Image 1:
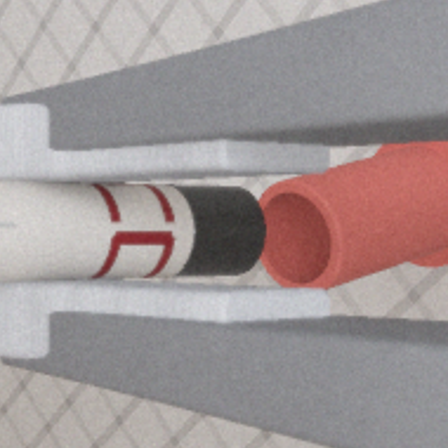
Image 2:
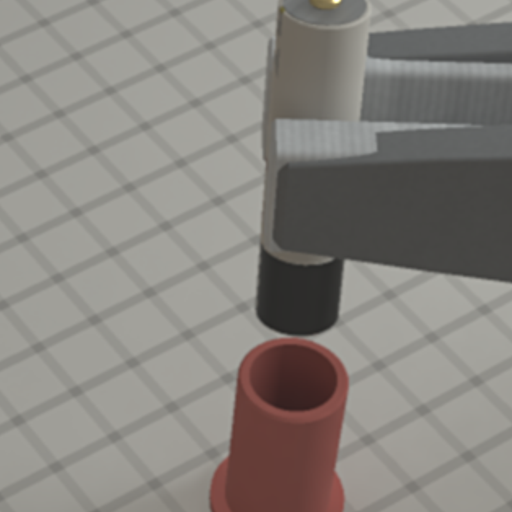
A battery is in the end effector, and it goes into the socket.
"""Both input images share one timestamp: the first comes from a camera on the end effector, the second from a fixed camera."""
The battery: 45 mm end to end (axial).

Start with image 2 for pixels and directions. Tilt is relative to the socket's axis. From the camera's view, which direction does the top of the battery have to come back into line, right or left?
Right
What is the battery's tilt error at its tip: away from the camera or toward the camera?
The tip is off by 11° toward the camera.
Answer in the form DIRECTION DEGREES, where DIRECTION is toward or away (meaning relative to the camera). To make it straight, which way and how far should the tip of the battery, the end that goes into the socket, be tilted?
away 11
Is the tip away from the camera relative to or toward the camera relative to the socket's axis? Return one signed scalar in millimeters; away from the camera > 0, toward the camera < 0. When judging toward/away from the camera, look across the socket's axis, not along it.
+2.7
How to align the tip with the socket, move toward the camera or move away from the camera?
Toward
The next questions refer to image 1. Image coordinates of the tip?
[235, 231]
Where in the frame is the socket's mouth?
[294, 238]
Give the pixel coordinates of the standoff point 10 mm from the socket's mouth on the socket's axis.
[236, 255]
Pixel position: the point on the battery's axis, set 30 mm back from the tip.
[28, 231]
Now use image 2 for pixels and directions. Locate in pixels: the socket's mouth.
[293, 377]
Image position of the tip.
[296, 313]
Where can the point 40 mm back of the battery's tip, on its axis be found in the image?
[321, 34]
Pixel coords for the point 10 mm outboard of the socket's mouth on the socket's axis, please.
[300, 326]
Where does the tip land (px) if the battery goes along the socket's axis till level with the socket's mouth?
[290, 360]
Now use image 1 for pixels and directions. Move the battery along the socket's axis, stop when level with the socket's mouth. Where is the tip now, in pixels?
[288, 215]
